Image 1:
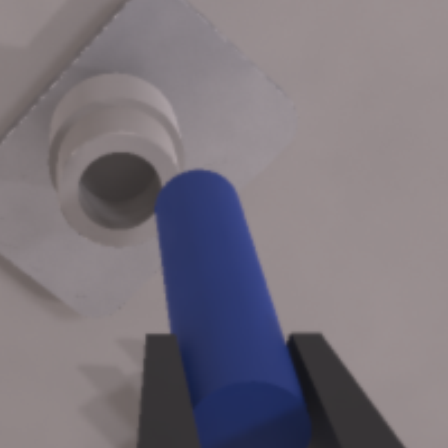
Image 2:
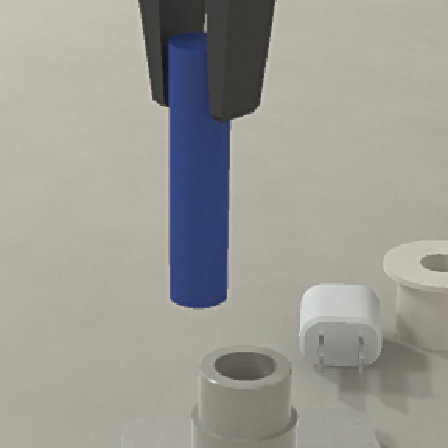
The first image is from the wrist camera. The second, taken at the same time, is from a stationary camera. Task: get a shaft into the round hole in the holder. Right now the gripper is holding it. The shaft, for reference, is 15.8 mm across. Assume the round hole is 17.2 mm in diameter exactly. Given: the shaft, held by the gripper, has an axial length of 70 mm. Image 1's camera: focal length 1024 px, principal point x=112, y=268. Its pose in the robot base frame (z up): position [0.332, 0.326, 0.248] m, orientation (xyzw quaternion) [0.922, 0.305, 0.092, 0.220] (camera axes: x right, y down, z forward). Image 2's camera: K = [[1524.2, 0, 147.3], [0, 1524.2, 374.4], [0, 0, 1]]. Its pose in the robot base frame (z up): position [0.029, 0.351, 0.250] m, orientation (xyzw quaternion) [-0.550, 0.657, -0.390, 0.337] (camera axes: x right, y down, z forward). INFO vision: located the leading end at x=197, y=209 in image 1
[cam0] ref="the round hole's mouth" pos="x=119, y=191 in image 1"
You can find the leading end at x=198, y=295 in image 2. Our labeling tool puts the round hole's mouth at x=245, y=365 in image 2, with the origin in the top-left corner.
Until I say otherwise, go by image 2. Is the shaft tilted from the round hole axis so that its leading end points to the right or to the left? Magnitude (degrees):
0°
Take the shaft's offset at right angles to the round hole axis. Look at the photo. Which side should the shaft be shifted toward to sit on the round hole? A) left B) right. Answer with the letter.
B
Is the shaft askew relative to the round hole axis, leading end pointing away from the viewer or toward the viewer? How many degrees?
Away, 2°
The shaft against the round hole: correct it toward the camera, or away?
toward the camera
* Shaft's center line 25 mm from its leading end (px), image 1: x=211, y=270
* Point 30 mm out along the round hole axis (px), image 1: x=127, y=259
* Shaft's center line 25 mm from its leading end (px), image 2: x=199, y=210
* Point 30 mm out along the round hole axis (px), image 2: x=247, y=264
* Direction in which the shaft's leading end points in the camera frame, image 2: [0.01, 0.87, 0.49]
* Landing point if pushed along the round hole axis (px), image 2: x=198, y=355
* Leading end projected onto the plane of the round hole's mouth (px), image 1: x=187, y=171
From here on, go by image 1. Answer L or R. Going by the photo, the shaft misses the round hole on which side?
R
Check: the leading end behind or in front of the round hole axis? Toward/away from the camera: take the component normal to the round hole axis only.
In front
